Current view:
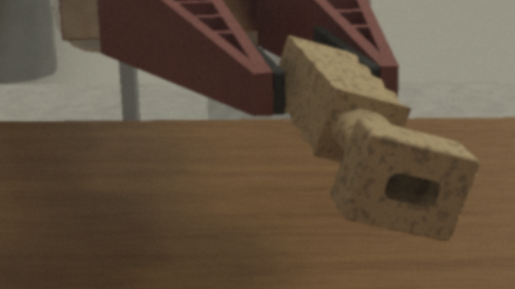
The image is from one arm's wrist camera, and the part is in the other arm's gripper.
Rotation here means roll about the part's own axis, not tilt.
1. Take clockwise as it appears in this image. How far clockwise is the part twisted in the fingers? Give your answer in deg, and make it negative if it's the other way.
18
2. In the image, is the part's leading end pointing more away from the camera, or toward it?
toward
